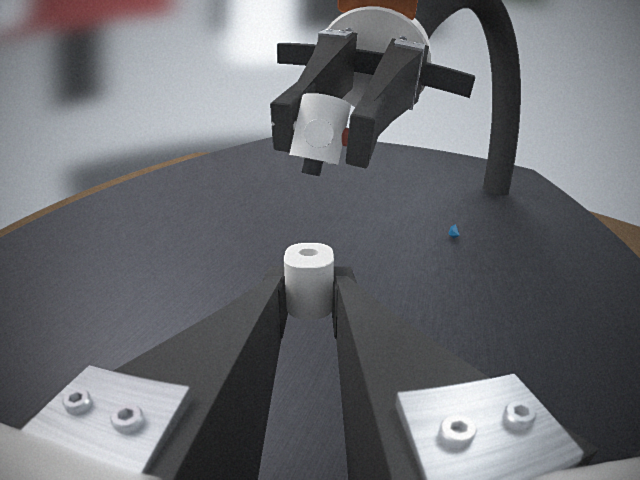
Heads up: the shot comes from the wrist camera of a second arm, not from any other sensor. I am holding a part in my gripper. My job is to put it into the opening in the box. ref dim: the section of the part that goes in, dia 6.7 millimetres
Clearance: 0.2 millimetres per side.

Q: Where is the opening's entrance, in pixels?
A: [308, 252]

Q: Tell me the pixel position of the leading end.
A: [310, 174]

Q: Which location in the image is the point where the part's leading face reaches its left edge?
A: [301, 172]

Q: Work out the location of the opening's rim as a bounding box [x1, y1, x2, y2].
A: [299, 248, 318, 255]

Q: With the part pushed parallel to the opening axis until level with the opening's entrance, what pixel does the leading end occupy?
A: [311, 248]

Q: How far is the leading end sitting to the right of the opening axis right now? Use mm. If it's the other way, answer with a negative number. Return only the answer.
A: 0.9

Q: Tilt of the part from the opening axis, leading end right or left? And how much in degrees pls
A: Left, 12°

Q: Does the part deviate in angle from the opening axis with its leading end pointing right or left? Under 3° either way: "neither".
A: Left

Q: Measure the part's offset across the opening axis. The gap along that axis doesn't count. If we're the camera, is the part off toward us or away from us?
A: away from us

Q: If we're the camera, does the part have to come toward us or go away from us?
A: toward us

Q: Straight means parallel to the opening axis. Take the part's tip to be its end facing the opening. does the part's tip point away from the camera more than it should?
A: no
